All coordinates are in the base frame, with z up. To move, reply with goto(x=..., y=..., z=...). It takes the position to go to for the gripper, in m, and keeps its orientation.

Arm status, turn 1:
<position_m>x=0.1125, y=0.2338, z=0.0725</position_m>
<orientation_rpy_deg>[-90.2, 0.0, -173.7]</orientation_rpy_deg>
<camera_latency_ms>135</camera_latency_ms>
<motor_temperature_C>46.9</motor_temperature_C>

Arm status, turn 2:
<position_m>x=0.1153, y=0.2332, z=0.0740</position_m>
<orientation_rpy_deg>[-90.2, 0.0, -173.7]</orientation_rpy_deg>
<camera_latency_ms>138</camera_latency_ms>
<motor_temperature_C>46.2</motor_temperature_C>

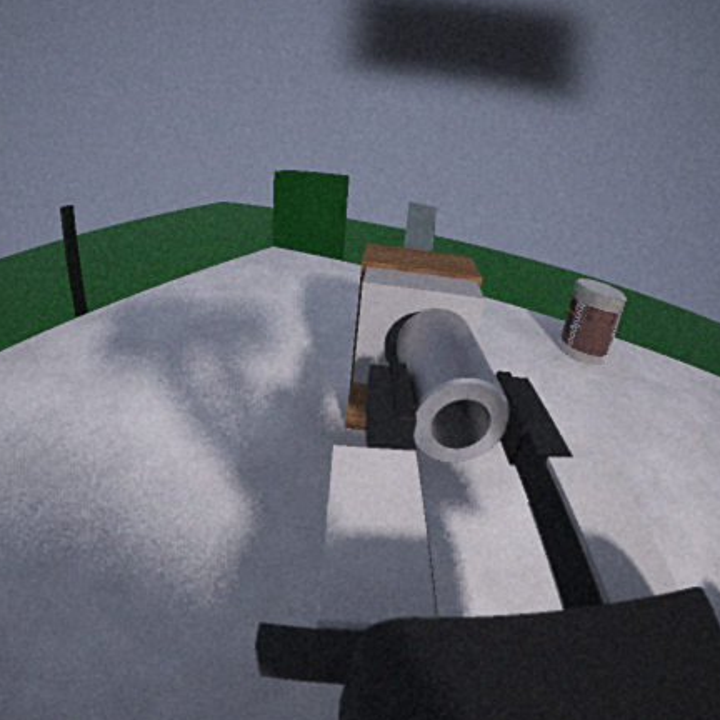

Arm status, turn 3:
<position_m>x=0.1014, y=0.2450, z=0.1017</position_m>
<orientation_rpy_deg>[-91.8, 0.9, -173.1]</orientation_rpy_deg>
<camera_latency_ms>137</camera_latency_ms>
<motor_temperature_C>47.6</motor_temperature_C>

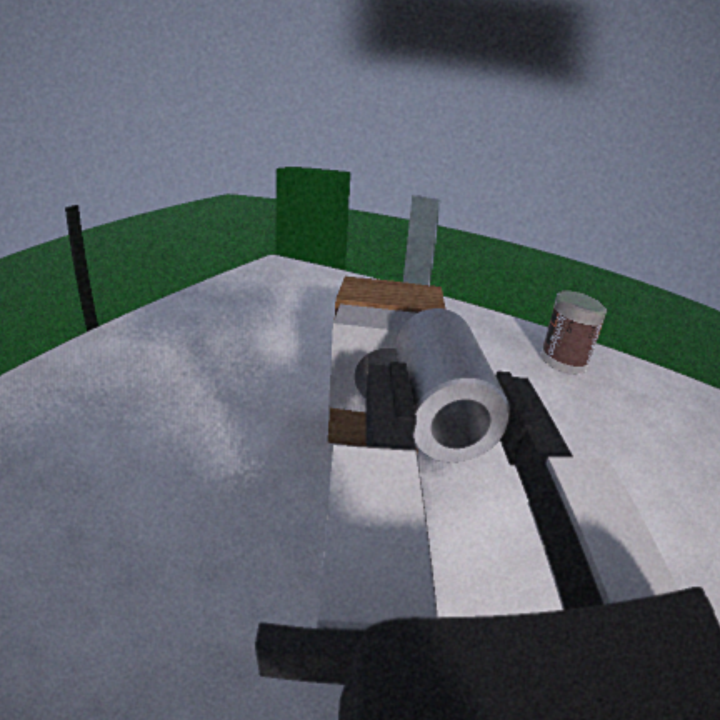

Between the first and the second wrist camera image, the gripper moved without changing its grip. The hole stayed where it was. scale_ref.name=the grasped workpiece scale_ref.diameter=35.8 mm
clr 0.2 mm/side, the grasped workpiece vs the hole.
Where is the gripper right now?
x=0.1014, y=0.2450, z=0.1017
